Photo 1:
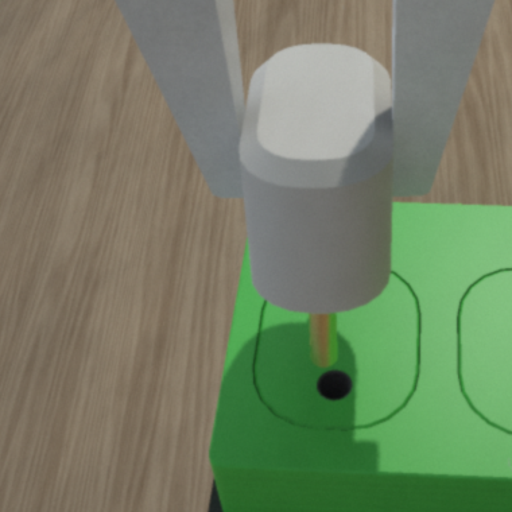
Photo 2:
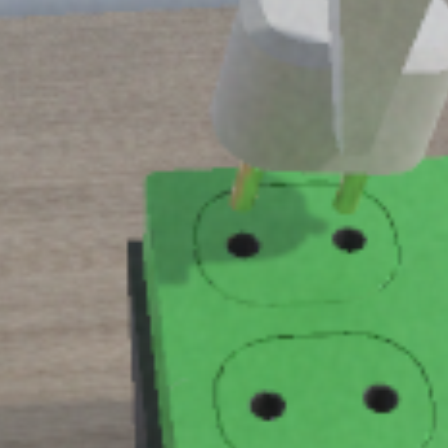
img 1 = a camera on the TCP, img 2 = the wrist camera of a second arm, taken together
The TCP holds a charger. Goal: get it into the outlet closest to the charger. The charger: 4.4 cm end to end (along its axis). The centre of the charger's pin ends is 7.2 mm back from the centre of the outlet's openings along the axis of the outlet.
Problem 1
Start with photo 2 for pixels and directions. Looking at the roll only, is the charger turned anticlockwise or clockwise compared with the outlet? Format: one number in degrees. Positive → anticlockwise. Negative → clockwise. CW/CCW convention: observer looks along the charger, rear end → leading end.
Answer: +3
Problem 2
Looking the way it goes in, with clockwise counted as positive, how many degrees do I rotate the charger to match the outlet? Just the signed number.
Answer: +3
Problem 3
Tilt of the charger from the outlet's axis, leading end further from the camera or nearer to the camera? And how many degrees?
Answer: 2° nearer
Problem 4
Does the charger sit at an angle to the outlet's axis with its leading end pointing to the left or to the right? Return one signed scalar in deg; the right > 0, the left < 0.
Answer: -10
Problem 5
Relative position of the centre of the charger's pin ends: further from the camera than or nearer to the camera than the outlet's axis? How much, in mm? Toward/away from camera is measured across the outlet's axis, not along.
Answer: 1.7 mm further
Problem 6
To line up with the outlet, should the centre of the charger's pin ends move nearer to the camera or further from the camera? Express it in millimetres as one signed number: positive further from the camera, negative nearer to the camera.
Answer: -1.7
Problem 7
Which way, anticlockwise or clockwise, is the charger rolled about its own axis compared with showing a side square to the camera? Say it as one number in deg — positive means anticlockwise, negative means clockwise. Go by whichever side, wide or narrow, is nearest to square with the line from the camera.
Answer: +24
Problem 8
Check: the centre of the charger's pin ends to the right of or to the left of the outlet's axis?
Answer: Left
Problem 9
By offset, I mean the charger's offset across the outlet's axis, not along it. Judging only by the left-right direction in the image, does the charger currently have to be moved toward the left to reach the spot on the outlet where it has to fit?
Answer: No
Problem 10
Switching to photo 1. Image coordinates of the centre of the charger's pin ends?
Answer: [325, 319]
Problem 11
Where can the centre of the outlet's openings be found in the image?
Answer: [338, 339]
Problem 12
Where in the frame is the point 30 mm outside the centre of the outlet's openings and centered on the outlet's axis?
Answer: [332, 228]
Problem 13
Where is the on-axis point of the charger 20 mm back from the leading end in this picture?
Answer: [322, 228]
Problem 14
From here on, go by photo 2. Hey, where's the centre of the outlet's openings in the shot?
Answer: [296, 242]
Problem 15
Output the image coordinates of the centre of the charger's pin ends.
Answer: [292, 206]
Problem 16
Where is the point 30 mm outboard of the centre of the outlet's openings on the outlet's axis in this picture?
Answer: [308, 118]
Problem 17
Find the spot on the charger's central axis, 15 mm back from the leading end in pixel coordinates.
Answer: [313, 145]
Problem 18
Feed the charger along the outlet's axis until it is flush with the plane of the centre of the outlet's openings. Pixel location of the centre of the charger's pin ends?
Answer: [289, 234]
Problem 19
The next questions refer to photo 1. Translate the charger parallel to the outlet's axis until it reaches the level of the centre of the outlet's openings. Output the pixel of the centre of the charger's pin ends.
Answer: [327, 343]
